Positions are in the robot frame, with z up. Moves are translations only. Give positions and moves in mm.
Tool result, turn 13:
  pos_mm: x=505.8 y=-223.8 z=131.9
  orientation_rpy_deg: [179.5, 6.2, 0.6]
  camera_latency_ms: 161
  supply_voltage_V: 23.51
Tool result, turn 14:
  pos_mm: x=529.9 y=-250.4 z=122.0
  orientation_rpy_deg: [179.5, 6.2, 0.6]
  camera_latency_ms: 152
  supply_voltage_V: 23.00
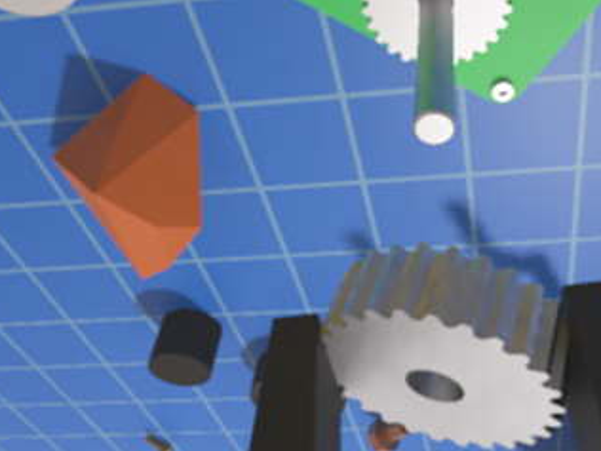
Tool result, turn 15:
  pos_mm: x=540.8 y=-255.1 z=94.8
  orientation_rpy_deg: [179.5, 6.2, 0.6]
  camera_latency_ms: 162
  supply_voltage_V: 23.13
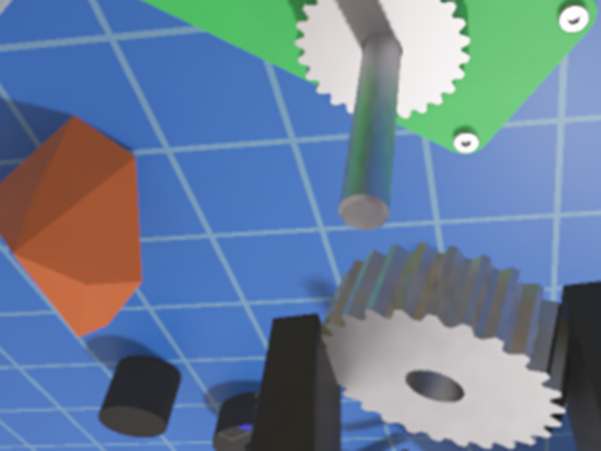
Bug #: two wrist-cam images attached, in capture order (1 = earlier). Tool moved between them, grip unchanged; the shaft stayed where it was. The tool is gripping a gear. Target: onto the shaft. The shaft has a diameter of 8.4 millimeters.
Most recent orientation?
[179.5, 6.2, 0.6]
